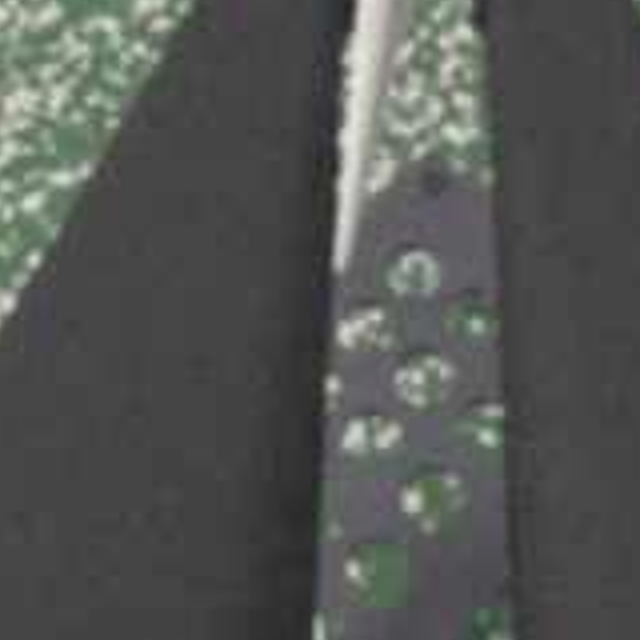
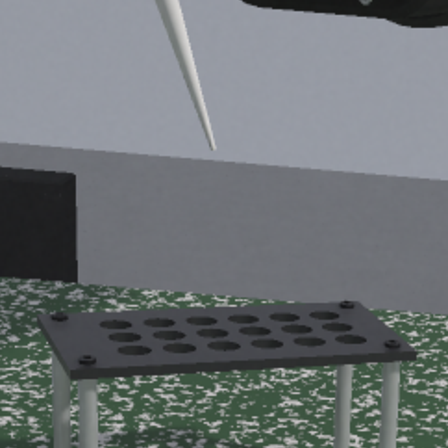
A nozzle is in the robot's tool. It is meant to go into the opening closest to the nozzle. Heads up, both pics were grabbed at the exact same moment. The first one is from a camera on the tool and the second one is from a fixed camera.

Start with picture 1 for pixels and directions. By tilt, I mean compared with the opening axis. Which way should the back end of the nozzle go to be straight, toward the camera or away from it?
Toward the camera, by 12.5°.
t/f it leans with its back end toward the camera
false
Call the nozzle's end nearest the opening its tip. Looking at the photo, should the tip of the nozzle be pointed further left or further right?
It should be pointed further right.
